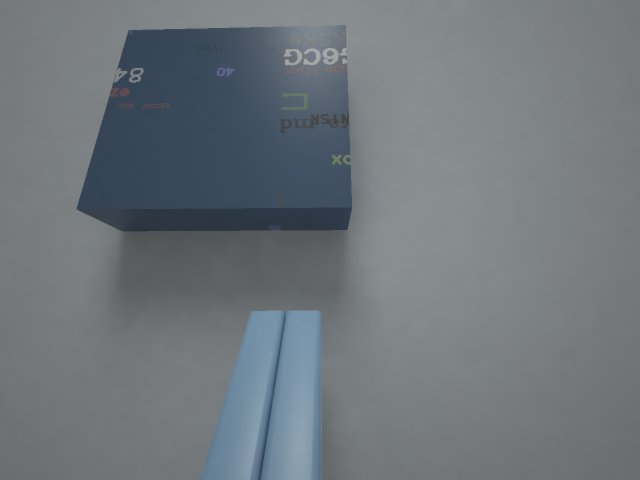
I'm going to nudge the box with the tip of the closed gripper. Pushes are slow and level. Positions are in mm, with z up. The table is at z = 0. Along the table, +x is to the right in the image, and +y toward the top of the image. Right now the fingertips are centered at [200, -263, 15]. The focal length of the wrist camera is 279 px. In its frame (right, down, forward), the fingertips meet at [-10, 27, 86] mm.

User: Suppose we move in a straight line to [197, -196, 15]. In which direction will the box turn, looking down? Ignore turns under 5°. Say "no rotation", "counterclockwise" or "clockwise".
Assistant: counterclockwise

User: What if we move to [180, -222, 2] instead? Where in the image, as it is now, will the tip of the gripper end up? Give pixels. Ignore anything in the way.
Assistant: [246, 220]
